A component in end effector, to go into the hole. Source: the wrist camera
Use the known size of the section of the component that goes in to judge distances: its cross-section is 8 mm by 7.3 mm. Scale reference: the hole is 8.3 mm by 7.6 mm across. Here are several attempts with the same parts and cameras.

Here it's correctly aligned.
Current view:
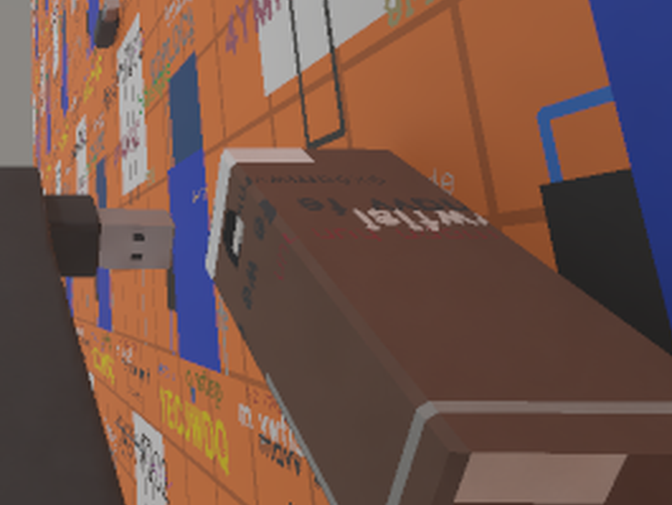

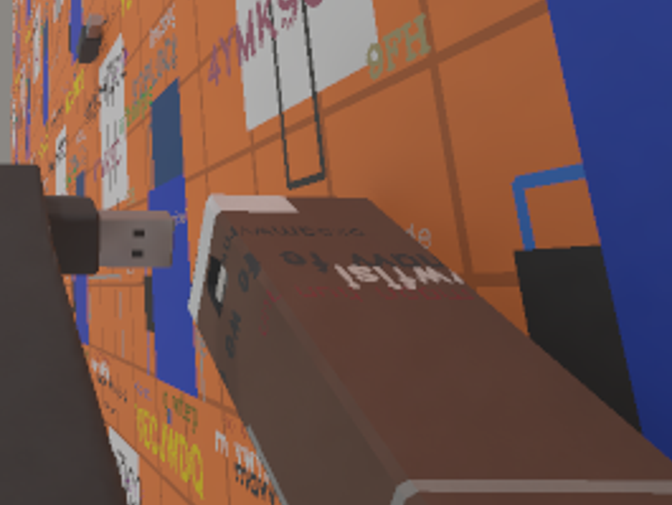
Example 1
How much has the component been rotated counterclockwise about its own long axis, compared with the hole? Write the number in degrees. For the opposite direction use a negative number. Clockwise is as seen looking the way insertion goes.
10

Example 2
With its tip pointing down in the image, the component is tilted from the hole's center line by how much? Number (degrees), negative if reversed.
-1

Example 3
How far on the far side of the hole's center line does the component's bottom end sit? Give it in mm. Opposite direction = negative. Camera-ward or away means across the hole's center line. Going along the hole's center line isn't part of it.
-3

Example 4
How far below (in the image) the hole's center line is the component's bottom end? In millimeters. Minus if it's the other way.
-8
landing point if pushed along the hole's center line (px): (221, 236)

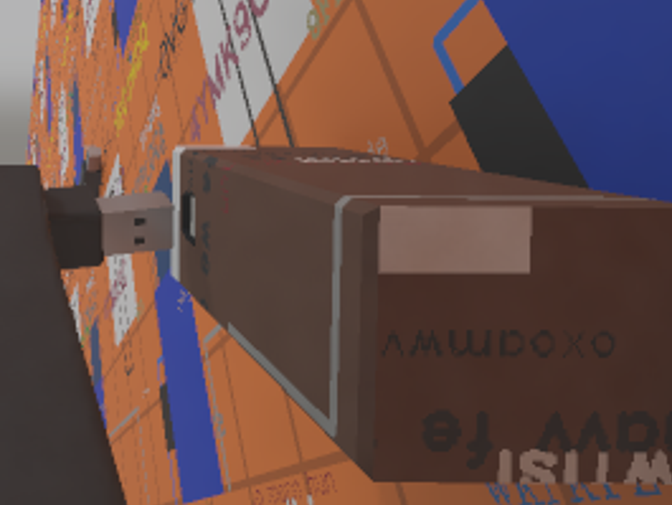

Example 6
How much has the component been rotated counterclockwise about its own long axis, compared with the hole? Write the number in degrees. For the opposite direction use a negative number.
-19

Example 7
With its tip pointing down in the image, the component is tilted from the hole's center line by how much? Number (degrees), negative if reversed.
-6

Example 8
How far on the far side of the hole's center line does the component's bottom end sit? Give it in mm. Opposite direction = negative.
0

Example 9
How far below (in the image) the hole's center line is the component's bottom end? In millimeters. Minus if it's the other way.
0
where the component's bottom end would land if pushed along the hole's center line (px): (188, 216)
